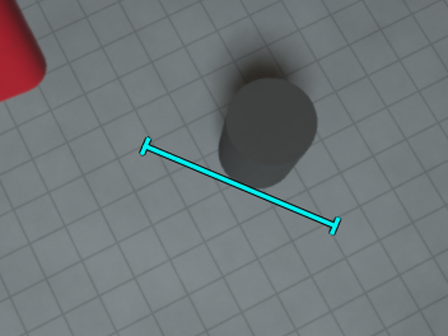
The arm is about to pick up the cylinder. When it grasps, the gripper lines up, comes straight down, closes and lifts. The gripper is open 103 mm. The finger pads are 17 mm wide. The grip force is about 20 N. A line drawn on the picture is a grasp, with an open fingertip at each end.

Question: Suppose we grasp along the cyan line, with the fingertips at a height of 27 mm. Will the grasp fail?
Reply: Yes
